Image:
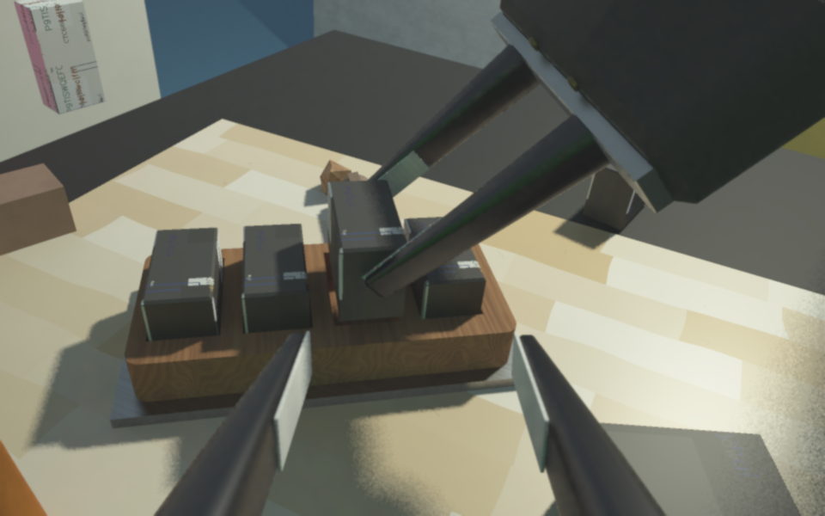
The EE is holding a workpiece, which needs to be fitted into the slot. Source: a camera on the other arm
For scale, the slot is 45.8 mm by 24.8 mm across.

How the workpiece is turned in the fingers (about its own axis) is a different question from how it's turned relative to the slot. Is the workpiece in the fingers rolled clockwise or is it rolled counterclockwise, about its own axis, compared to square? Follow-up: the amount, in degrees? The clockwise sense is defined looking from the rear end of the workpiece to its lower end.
0°
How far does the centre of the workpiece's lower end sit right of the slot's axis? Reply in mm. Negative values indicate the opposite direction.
1.4
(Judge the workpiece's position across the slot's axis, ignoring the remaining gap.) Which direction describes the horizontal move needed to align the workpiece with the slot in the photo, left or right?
Left
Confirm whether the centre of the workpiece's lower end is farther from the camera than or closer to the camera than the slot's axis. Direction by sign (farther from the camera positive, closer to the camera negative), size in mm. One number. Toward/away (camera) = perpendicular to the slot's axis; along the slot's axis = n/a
-7.0
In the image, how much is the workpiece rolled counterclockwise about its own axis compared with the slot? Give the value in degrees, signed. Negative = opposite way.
0
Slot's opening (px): (359,284)
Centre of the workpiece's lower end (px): (363,281)
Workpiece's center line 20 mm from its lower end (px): (364,239)
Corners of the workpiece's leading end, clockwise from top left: (330,250), (381,247), (400,316), (342,321)
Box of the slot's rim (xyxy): [323, 249, 400, 326]
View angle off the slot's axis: 51°
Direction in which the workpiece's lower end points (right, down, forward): [-0.08, 0.79, 0.61]
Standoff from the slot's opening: 7.3 mm
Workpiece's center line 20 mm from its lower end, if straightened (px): (364,238)
